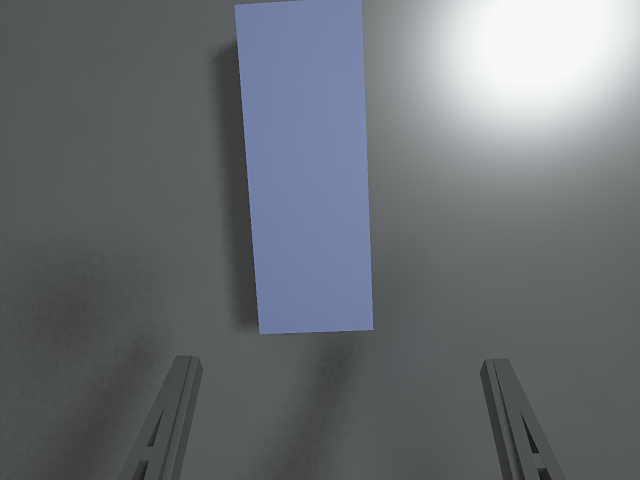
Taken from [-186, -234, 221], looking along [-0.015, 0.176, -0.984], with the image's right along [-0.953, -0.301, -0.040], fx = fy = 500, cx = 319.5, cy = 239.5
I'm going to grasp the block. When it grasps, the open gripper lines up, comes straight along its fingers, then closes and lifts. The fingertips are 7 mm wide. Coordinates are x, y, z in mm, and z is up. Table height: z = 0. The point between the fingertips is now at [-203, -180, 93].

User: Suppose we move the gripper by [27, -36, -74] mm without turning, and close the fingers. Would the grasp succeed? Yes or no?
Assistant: Yes
